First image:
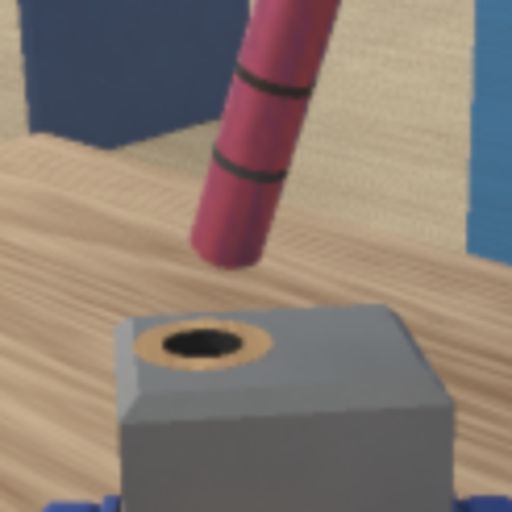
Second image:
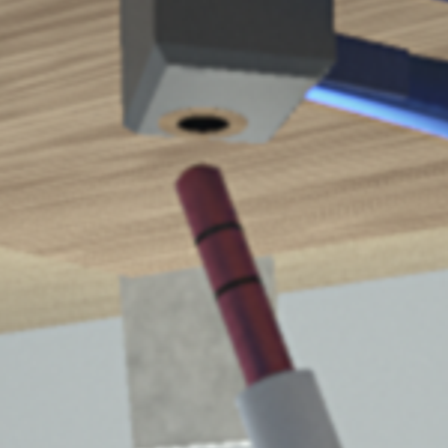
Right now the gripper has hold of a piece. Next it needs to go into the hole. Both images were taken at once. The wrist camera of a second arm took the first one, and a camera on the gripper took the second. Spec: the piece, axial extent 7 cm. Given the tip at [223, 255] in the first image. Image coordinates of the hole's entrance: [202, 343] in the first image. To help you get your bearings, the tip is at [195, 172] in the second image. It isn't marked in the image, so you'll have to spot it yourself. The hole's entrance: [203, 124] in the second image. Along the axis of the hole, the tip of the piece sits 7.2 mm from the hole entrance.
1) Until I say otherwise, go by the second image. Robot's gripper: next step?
Tilt the piece's back end 17° left and 11° farther from the camera, pivoting on its tip. Shift the piece 1.2 mm right and 2.3 mm farther from the camera. Then push it straight in.
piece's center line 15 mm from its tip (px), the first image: [270, 96]
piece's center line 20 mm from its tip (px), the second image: [247, 313]
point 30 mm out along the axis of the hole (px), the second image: [210, 352]
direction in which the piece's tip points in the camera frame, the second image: [-0.34, -0.92, 0.21]
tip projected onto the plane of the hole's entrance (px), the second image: [193, 117]
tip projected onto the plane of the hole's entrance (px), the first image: [224, 335]
